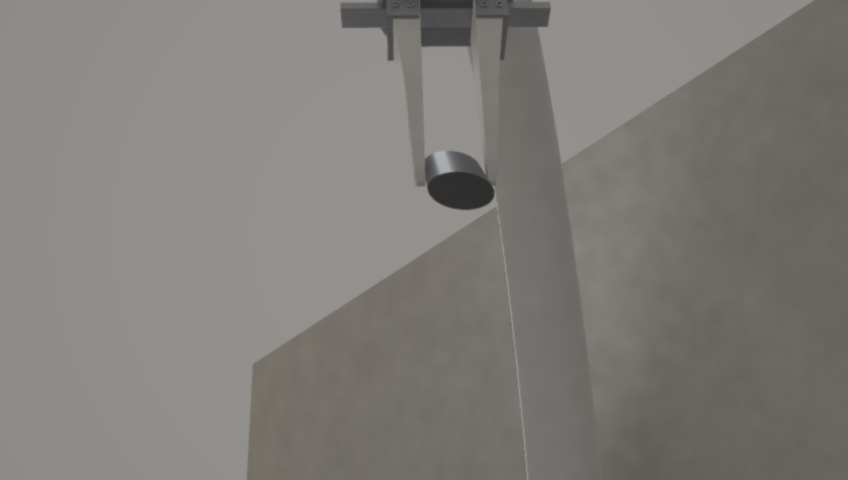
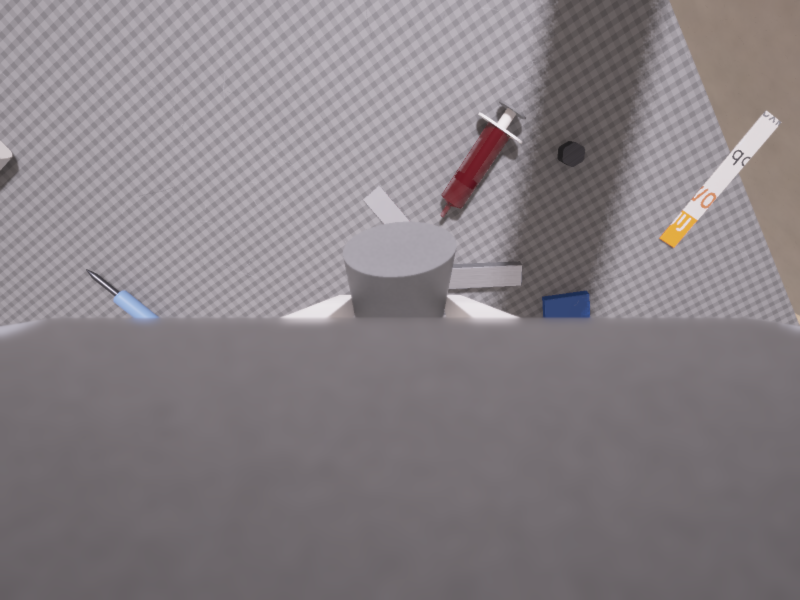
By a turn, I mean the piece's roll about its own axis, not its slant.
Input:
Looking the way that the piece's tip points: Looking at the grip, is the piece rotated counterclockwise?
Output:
yes
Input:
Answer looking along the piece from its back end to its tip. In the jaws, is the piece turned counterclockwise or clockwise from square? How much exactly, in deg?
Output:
counterclockwise, 8 degrees
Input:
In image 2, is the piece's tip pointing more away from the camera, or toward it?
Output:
away
